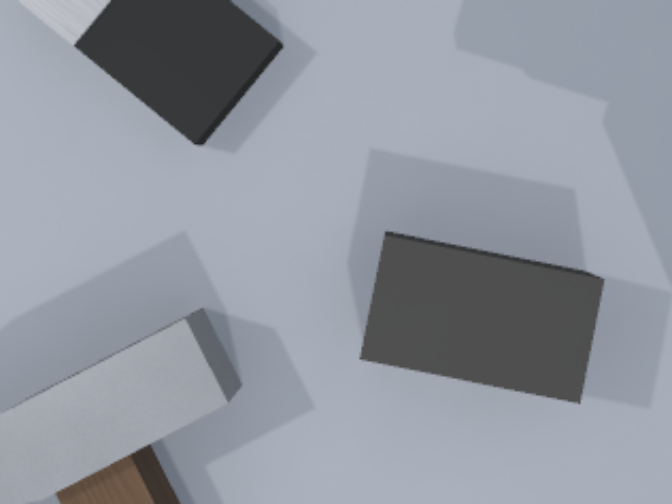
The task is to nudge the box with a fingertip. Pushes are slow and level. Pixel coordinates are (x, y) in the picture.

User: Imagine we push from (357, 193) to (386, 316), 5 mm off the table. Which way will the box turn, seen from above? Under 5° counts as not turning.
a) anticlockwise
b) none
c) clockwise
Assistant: a
